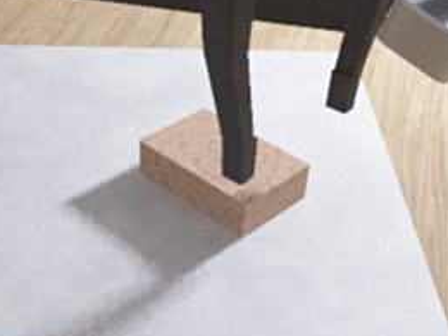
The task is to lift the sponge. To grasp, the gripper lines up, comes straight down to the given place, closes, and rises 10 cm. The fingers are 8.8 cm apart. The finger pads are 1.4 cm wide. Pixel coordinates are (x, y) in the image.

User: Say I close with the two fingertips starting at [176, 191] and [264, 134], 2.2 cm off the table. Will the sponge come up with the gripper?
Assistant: Yes
